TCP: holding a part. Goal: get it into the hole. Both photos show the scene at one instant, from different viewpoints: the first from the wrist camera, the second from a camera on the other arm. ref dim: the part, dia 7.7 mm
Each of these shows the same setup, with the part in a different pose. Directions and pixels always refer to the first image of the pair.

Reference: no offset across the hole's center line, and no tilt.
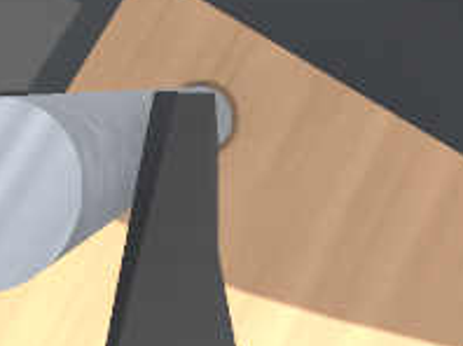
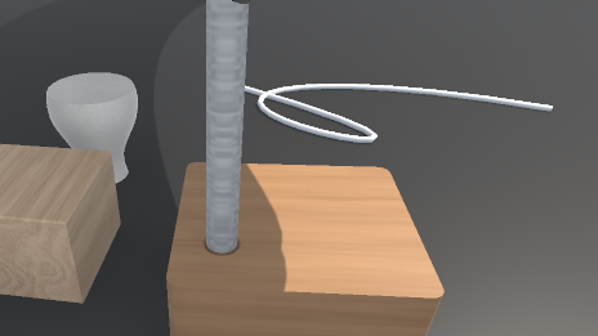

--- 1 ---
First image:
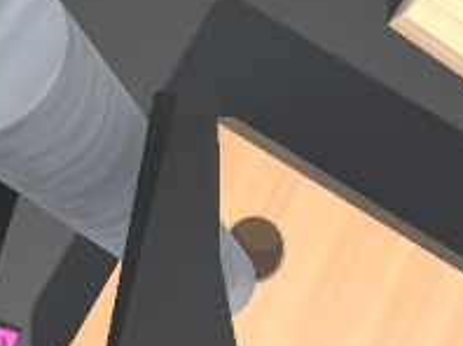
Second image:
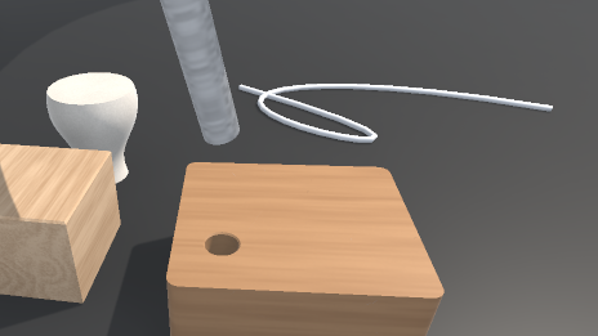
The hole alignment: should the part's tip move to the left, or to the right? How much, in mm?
1.9 mm right
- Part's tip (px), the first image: (221, 280)

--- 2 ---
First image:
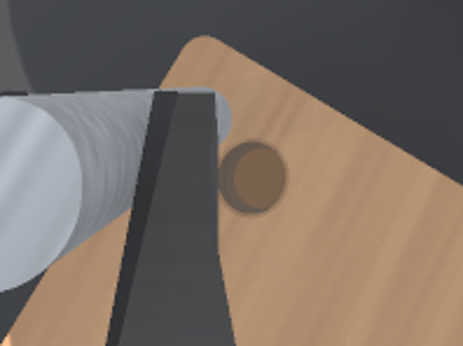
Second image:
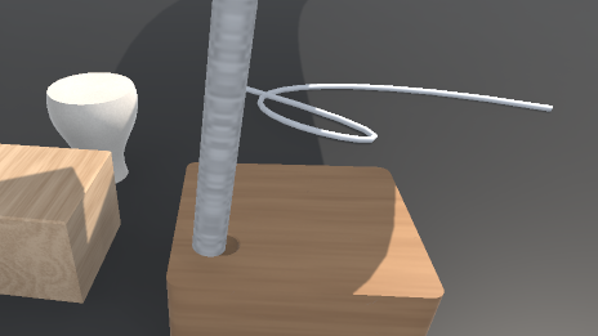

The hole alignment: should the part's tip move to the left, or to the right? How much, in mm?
6.0 mm right
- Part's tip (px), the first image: (200, 119)

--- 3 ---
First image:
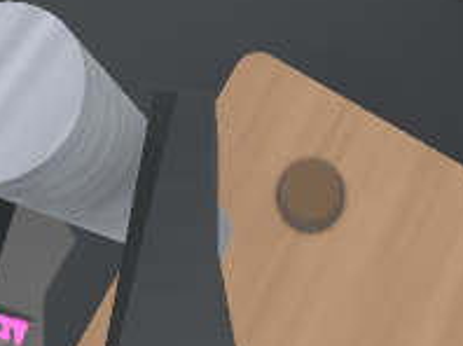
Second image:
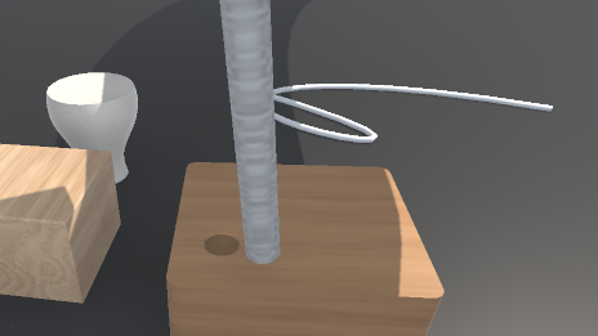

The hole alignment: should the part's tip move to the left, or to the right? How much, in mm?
13.2 mm right
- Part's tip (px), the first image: (198, 231)

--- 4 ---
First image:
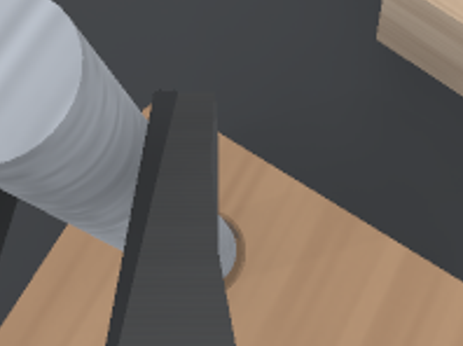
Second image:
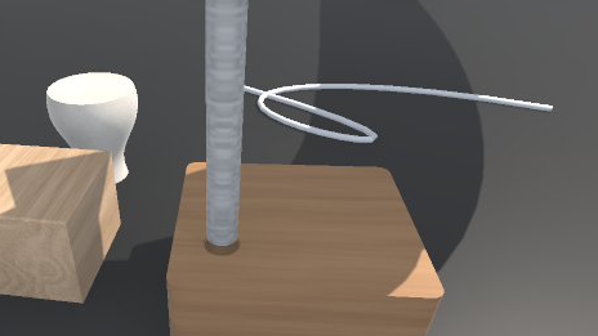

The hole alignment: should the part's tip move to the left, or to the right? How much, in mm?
0.1 mm right
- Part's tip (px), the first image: (203, 251)
